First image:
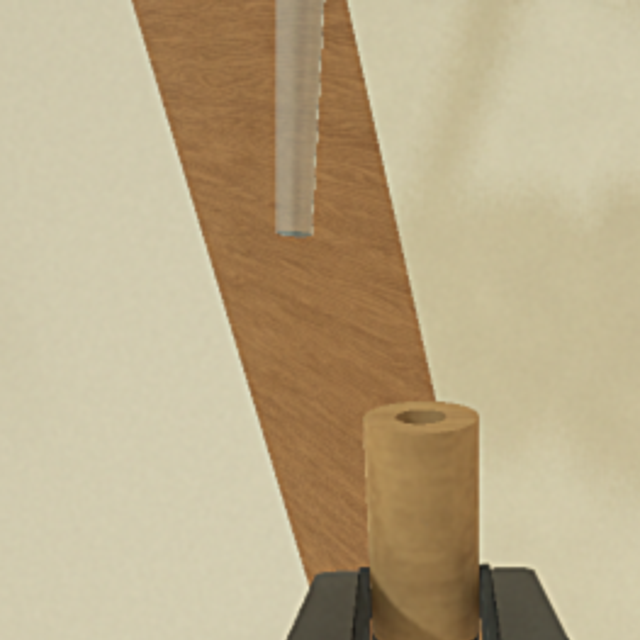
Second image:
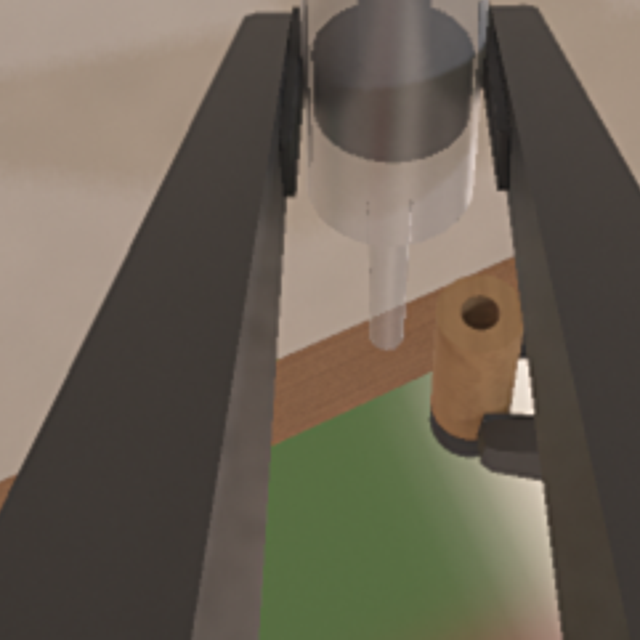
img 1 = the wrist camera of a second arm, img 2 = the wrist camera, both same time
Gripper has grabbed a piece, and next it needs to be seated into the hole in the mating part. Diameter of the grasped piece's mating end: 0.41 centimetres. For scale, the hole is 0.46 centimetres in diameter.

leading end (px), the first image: (294, 233)
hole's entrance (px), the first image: (421, 416)
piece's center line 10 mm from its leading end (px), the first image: (297, 116)
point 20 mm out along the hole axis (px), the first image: (415, 175)
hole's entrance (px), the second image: (480, 312)
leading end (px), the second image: (386, 336)
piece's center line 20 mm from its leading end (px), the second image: (389, 200)
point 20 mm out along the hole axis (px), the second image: (491, 207)
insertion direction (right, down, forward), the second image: [-0.02, 0.71, 0.71]
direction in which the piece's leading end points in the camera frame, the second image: [-0.03, 0.77, 0.64]
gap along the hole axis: 14 mm
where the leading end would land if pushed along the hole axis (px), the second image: (385, 405)
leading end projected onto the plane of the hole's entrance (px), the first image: (304, 387)
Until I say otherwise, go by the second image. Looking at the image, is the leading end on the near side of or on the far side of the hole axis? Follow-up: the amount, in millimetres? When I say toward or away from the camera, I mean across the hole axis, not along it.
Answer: 12 mm to the near side
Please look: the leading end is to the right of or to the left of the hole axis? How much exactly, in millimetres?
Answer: 10 mm left
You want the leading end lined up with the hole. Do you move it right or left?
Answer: right
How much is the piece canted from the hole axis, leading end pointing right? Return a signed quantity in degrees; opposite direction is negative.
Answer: 0
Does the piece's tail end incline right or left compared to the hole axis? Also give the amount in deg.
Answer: 0°
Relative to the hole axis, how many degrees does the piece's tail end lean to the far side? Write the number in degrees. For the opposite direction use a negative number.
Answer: 5
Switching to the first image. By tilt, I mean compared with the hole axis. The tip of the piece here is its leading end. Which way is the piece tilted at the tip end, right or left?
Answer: Left
